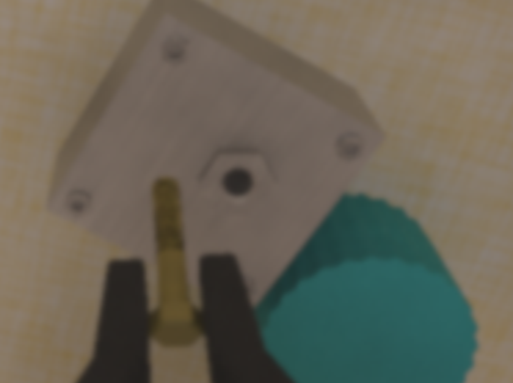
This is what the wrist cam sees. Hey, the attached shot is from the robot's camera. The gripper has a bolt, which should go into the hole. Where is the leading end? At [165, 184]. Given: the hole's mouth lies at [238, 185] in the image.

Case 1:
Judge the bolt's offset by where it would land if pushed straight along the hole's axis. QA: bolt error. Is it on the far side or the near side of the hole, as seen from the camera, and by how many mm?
Near side, 16 mm
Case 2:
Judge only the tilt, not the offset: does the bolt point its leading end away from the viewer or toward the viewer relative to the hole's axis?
Toward
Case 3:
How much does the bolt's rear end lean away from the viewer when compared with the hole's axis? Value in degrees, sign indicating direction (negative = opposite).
23
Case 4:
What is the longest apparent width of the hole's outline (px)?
31 px
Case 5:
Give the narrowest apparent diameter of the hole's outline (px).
27 px
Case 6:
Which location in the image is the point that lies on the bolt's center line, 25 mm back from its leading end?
[174, 309]
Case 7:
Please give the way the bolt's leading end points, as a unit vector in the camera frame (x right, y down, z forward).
[0.01, -0.69, 0.72]
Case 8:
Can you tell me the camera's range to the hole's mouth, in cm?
17.8 cm
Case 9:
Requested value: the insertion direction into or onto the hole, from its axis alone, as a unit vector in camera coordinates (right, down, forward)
[0.06, -0.36, 0.93]
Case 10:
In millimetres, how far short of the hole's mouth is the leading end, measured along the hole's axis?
27 mm
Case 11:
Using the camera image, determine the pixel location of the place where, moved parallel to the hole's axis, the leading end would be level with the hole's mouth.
[162, 124]
